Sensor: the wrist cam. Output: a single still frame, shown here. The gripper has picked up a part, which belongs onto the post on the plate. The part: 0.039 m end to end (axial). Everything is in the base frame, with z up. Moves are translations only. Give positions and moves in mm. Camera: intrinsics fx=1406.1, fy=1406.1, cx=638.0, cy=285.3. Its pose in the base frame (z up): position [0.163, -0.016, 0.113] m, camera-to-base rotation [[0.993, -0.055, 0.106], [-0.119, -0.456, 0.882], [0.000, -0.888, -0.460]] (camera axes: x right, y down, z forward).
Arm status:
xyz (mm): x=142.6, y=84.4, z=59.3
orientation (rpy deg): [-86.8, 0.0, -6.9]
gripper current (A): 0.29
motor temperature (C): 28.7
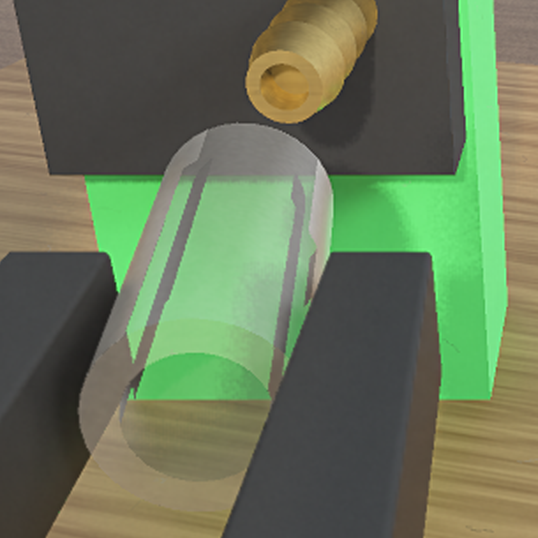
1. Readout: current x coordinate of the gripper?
142.6 mm
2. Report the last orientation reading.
[-86.8, 0.0, -6.9]
